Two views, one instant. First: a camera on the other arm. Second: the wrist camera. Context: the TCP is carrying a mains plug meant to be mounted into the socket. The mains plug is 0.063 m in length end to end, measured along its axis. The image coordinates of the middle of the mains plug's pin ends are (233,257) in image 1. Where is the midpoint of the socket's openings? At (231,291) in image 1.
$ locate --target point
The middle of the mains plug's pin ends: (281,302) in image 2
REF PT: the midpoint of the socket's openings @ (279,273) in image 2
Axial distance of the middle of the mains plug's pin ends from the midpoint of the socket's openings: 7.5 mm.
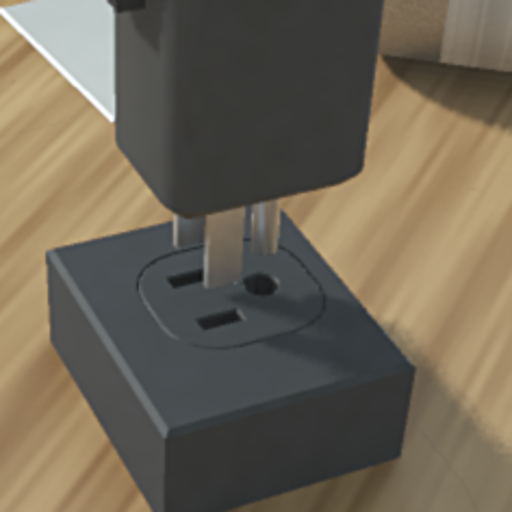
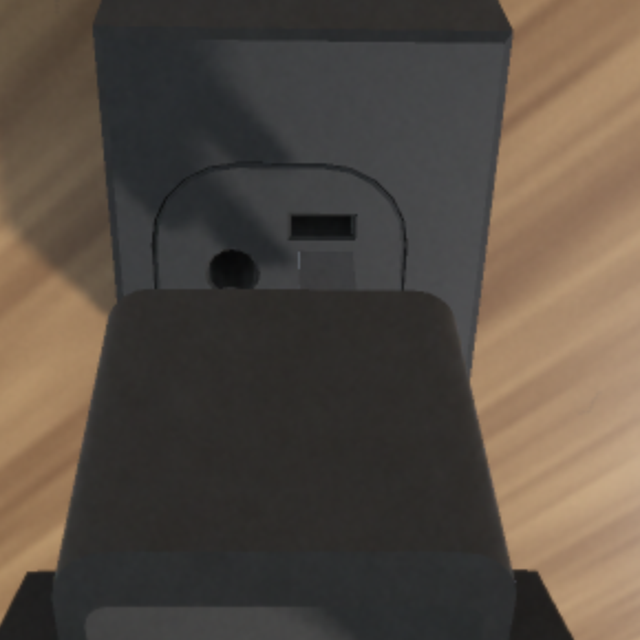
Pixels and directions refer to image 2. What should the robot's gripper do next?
It's lined up and straight, so slide it straight in.
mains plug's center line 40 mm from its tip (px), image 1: (245,42)
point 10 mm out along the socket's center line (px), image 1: (234,244)
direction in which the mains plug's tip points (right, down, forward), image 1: [-0.05, 0.70, 0.71]
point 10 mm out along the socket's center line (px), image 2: (280,314)
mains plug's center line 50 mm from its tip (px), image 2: (283,593)
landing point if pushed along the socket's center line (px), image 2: (280,272)
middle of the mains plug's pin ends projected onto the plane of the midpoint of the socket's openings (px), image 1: (231,292)
